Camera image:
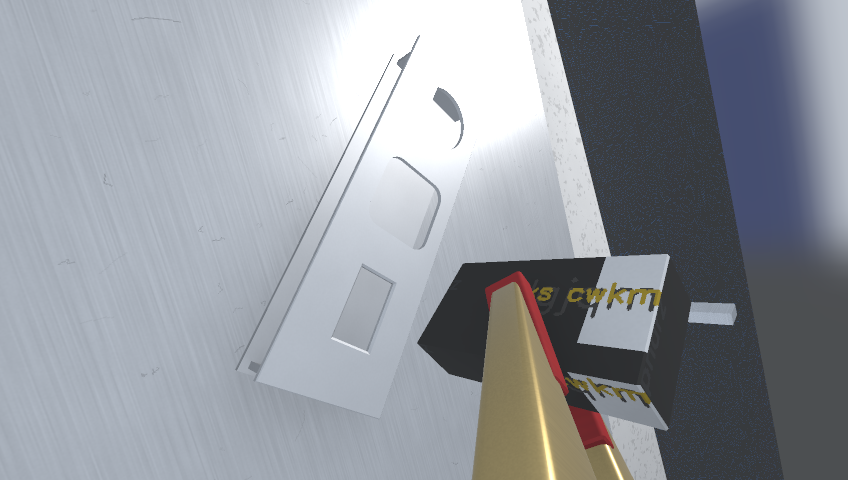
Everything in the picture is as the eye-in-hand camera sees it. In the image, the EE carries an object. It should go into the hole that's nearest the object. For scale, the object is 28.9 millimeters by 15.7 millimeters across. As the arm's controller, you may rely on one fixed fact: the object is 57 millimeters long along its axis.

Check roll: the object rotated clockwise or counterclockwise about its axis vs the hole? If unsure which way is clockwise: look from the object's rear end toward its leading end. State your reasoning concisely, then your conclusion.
Across its leading end, its midline runs from [432, 358] to [475, 279]
Matched to the hole, that would run from [440, 364] to [468, 273]
So it's rolled about 15° clockwise
Final answer: clockwise

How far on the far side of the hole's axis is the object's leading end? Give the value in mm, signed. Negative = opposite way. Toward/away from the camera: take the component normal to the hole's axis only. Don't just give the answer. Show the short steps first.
Leading end at [455, 316], hole at [366, 308]
Gap along the axis ≈ 60.8 mm
Pushed straight in, it lands at [351, 306]
Its miss has a component of 14.5 px closer to the camera
Scale that way ≈ 2.03 px/mm
Offset = 14.5 / 2.03 = 7.1 mm
Final answer: -7.1

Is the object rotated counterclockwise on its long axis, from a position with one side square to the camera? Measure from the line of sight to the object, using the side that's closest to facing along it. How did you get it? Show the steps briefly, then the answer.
Across its leading end, its midline runs from [432, 358] to [475, 279]
Square to the camera, that would run from [451, 366] to [459, 269]
So it's rolled about 32° clockwise
Final answer: no

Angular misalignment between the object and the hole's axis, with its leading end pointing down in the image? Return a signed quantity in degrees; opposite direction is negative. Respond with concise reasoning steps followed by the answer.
Leading end at [455, 316]
50 mm back along its center line: [630, 334]
If it were straight, that would be at [630, 334]
The difference has a component of 0.0 px down in the image
At about 5.04 px/mm, that's 0.0 / 5.04 = 0.0 mm
Its rear end leans asin(0.0 / 50) = 0° that way
Final answer: 0

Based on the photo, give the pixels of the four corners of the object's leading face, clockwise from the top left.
[462, 263], [488, 294], [447, 373], [415, 342]

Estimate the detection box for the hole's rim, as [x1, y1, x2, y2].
[333, 266, 394, 352]

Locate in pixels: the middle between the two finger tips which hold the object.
[527, 313]
